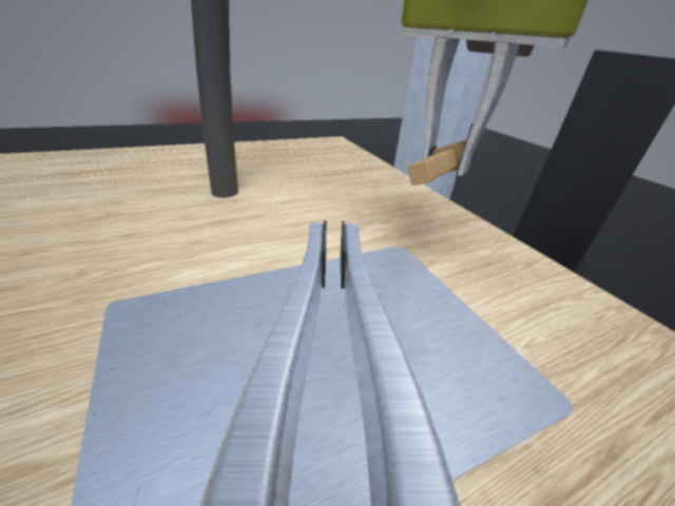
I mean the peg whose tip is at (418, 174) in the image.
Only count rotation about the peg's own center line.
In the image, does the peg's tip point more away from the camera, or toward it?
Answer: toward
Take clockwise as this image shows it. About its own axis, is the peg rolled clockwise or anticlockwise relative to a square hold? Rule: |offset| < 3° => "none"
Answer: anticlockwise
